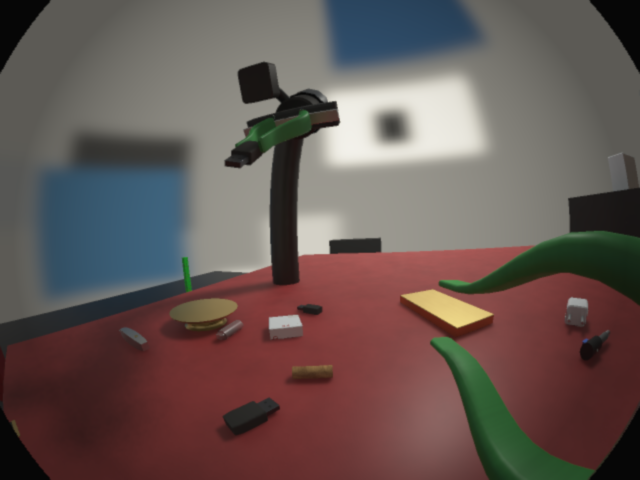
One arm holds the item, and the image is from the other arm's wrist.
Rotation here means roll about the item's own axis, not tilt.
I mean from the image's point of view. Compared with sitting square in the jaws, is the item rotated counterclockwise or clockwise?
clockwise
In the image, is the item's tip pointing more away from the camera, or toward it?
toward
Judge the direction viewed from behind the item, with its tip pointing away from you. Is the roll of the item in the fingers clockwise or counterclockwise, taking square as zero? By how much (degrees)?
19° counterclockwise
